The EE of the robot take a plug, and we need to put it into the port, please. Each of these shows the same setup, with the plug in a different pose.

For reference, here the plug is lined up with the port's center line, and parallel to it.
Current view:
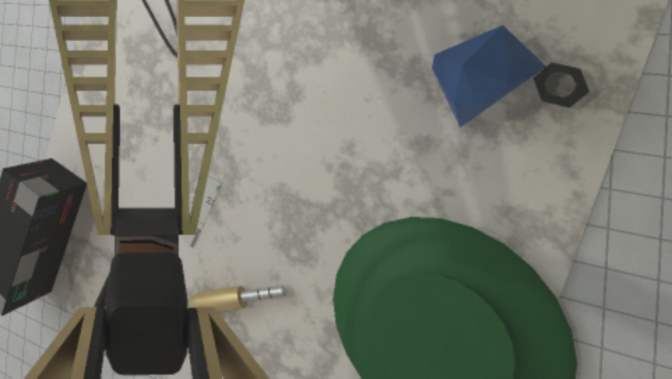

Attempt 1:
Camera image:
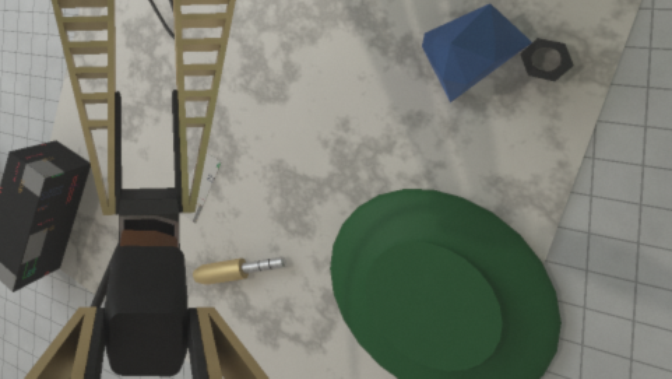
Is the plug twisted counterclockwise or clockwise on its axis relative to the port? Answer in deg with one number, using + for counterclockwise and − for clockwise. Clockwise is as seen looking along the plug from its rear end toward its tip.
-1
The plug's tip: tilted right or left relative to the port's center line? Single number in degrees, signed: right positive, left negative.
+2
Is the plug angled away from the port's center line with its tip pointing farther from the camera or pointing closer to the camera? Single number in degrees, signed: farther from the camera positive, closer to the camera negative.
-5
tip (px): (149, 252)
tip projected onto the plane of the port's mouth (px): (149, 233)

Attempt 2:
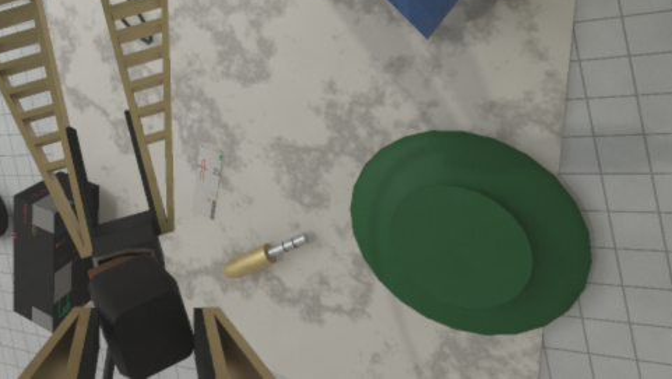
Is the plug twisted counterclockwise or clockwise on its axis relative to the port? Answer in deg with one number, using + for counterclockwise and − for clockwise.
+2
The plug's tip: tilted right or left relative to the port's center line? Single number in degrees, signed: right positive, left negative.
-13
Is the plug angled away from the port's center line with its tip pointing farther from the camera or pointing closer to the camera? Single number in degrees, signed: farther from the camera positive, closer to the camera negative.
+11
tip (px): (120, 281)
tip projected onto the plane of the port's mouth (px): (121, 272)

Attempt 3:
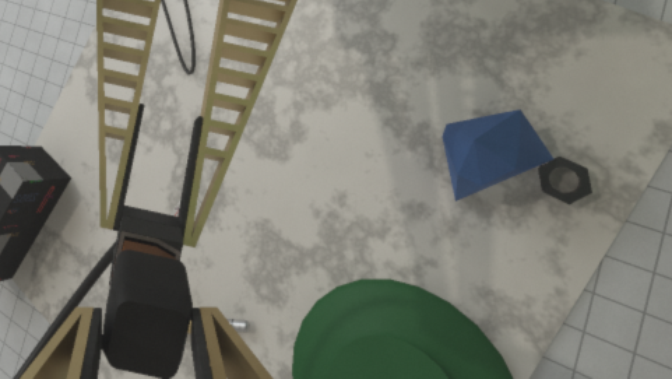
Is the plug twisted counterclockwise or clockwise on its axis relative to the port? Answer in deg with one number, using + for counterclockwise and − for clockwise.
0
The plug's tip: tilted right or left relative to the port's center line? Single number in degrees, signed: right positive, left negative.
0
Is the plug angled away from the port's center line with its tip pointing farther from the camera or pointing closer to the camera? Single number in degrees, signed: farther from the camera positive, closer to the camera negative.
0
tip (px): (146, 268)
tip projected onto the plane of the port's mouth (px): (146, 264)

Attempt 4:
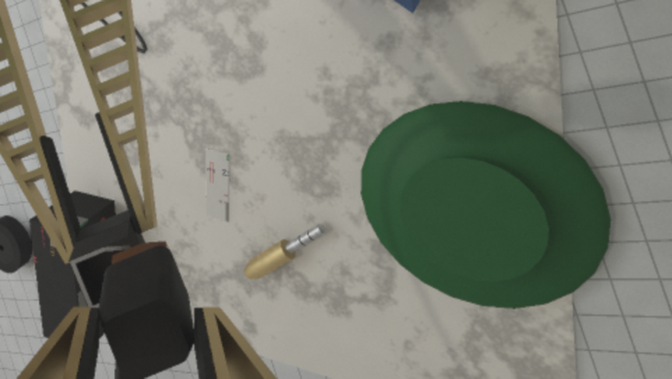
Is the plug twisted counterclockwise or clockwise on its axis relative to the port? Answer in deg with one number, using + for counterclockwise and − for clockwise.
-1
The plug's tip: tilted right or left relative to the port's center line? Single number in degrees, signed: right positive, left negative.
-1
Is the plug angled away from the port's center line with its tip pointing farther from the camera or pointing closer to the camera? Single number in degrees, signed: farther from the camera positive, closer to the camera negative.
+1
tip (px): (146, 265)
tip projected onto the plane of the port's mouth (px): (147, 259)

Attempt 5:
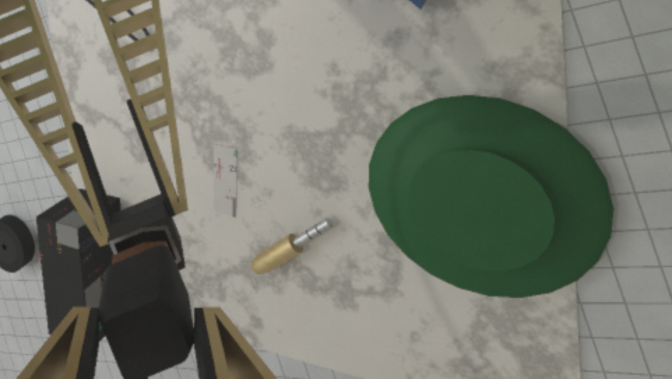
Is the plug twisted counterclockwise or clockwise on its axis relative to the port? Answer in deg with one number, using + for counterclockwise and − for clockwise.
0
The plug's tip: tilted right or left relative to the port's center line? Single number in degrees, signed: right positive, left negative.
0
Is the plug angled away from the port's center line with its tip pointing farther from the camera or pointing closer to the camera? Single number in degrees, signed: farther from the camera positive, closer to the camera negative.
0
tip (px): (146, 265)
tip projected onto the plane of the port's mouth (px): (146, 254)

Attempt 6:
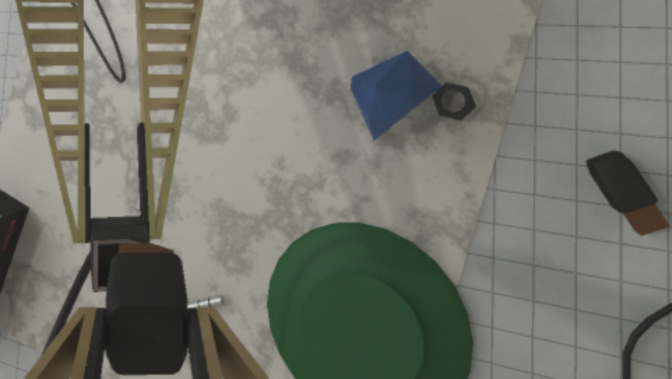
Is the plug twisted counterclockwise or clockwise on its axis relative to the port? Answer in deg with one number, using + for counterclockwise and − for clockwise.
0
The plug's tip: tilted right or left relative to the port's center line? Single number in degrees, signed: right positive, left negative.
+8
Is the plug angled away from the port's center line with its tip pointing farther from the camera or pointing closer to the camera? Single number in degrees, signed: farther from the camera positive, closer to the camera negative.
0
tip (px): (146, 265)
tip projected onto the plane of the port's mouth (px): (136, 239)

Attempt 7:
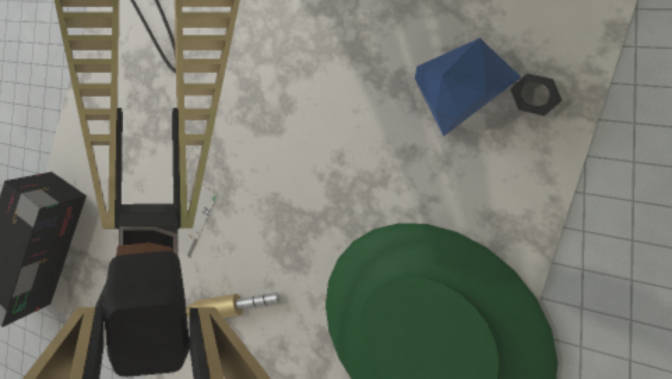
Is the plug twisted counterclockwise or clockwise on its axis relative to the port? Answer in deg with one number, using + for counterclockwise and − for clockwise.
+5
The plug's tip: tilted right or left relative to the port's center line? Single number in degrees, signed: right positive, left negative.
+1
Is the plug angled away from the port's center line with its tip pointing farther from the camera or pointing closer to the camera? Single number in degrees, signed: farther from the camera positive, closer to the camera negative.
-2
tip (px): (146, 265)
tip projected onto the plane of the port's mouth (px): (146, 246)
